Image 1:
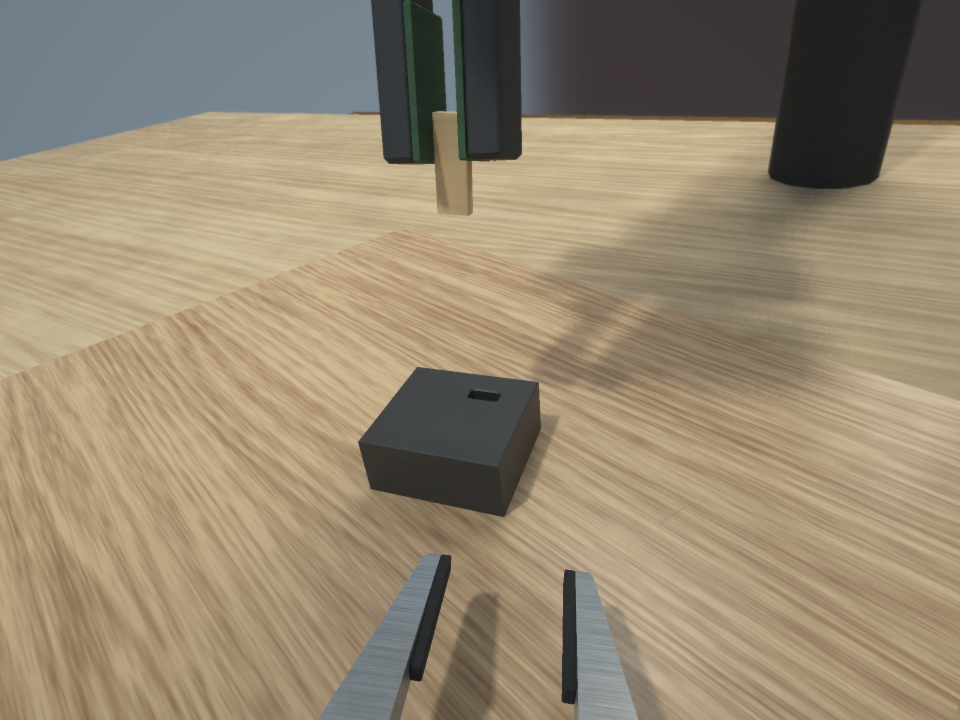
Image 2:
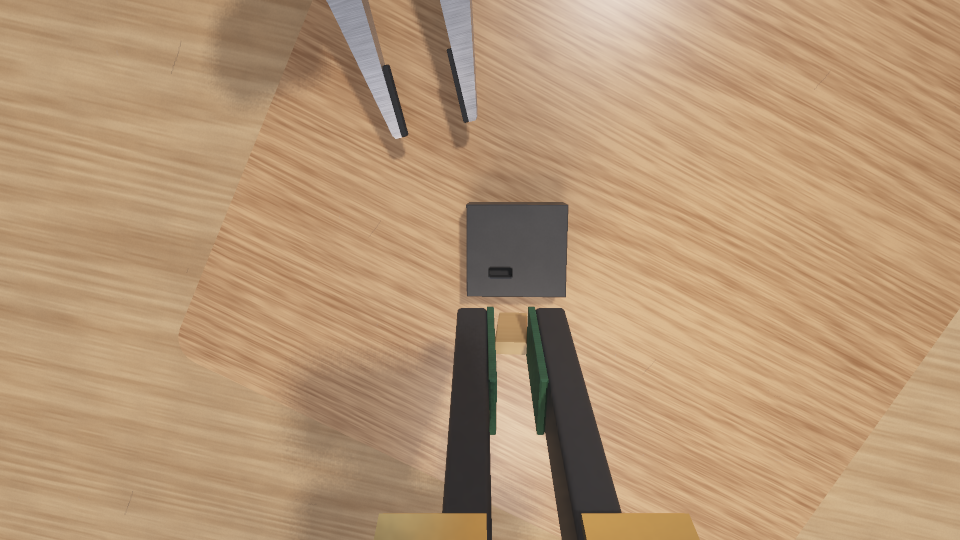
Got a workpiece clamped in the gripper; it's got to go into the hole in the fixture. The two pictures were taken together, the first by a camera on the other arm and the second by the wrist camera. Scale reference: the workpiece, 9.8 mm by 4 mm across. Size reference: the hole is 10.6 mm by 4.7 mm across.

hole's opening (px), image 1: [483, 394]
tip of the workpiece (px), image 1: [455, 212]
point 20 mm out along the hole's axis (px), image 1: [478, 342]
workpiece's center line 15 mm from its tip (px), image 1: [453, 157]
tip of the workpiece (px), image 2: [513, 317]
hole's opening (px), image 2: [500, 272]
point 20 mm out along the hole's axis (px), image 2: [500, 281]
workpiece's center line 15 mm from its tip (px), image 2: [511, 334]
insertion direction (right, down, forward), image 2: [0.04, -0.18, 0.98]
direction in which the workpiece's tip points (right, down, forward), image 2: [0.09, -0.26, 0.96]
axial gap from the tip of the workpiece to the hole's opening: 59.7 mm
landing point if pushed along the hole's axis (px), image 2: [510, 282]
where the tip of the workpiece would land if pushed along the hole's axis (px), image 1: [475, 385]
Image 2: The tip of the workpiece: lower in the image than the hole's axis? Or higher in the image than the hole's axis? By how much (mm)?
4.4 mm lower
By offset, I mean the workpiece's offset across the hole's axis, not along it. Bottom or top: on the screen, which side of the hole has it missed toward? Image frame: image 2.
bottom
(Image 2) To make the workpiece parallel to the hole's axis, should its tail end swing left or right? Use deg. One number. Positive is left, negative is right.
-3
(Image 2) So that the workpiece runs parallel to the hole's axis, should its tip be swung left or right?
left
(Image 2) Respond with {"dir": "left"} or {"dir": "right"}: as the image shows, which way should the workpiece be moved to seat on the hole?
{"dir": "left"}
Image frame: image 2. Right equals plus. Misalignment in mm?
4.5 mm
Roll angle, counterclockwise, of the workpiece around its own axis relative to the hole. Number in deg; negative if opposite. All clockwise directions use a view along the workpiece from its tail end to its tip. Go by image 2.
0
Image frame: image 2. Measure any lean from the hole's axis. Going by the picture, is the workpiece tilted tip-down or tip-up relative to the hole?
tip-up
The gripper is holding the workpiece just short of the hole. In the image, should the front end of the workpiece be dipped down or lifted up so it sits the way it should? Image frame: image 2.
down
